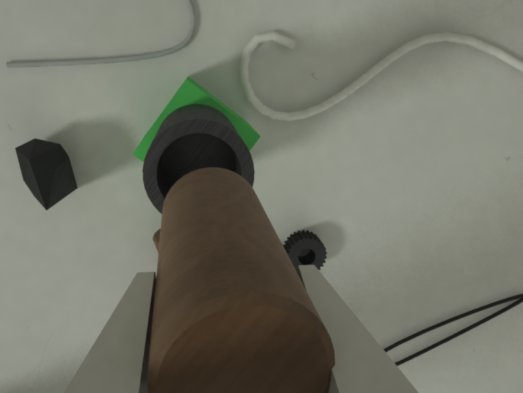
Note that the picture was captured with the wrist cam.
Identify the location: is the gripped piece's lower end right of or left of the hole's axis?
Right
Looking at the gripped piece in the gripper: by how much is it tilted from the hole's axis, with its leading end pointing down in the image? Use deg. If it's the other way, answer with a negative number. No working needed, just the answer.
-2
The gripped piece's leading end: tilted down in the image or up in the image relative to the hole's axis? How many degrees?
Up, 2°
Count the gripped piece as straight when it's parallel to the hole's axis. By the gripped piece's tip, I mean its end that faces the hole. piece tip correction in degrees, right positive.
2
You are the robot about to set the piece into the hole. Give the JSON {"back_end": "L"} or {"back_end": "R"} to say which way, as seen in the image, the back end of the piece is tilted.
{"back_end": "R"}
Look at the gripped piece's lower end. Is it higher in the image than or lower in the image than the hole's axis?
Lower
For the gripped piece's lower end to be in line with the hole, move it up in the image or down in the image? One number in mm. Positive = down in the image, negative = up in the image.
-3.9
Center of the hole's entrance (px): (199, 175)
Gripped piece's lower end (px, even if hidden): (211, 213)
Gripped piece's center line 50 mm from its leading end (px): (228, 296)
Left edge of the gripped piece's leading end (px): (167, 215)
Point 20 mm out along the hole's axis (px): (200, 189)
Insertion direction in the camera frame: [-0.14, -0.27, 0.95]
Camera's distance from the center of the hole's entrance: 17.5 cm
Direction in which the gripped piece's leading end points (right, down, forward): [-0.17, -0.31, 0.94]
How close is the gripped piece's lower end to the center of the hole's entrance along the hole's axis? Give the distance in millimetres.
Hard to tell when looking along the axis: probably 30 to 49 mm. A look from the side would settle it.
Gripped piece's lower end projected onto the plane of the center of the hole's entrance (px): (207, 185)
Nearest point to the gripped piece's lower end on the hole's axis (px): (201, 201)
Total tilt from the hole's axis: 3°
